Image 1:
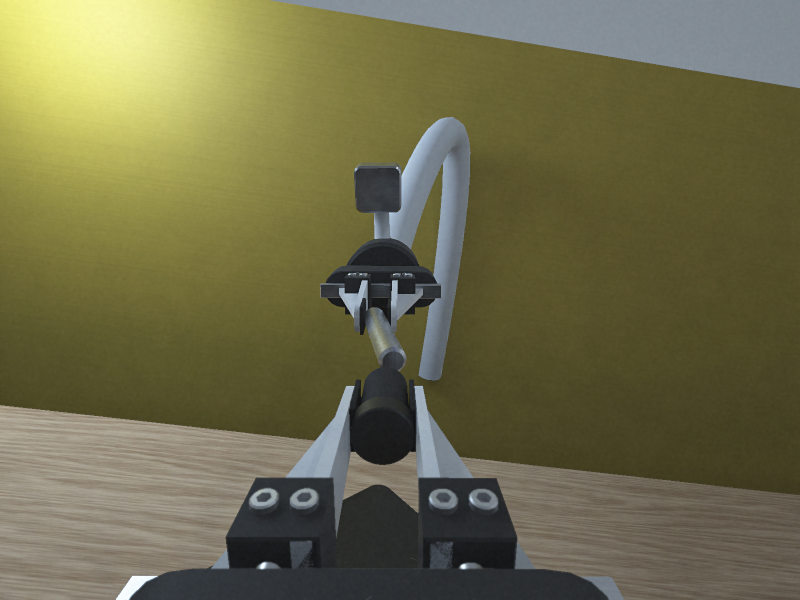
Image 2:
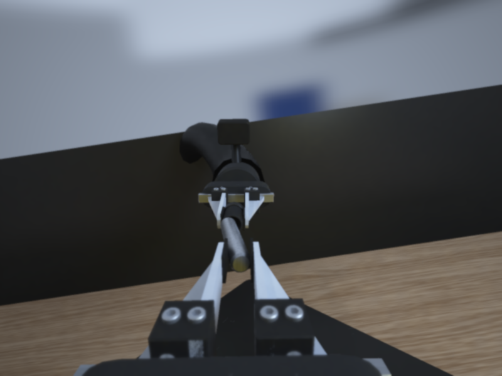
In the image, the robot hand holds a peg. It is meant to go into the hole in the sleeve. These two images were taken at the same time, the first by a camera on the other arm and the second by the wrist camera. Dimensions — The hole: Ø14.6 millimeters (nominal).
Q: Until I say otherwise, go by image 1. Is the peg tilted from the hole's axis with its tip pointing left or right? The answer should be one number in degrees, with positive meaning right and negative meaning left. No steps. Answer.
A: +10.7

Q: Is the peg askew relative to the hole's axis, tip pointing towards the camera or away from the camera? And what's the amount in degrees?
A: away, 0.7 degrees

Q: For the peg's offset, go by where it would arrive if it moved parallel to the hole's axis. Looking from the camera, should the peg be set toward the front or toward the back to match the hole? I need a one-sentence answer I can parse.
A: It should be set toward the back.

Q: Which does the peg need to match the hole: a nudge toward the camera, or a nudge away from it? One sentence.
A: It needs a nudge away from the camera.

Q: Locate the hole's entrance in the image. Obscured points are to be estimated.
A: (385, 387)

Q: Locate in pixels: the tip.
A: (393, 361)

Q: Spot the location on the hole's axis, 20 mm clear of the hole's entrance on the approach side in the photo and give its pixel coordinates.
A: (387, 366)

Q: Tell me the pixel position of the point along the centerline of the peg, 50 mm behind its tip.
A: (376, 323)

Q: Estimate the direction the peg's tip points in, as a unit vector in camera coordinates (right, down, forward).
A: [0.18, 0.25, -0.95]

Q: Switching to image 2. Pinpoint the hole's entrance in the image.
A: (232, 224)

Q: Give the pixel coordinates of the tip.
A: (227, 224)

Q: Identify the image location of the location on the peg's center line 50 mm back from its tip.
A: (237, 253)

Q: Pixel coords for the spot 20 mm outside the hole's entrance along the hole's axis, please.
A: (231, 234)

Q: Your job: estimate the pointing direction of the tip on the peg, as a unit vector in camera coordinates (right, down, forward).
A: [-0.20, -0.20, 0.96]

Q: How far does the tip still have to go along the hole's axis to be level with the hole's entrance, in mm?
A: 12.5 mm

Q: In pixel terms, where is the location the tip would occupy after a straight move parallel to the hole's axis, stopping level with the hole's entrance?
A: (228, 218)

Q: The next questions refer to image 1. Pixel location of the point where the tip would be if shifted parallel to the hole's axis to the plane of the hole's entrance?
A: (392, 374)
